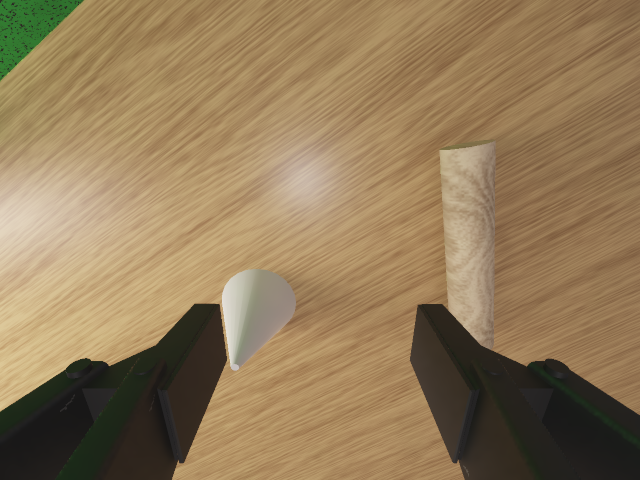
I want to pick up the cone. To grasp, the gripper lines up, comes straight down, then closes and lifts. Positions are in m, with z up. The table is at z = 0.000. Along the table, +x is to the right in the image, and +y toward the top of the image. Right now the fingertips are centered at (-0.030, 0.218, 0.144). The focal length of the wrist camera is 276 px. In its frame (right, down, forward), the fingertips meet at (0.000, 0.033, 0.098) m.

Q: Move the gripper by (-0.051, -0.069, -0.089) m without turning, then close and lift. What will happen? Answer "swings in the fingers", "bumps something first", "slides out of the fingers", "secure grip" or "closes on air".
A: secure grip
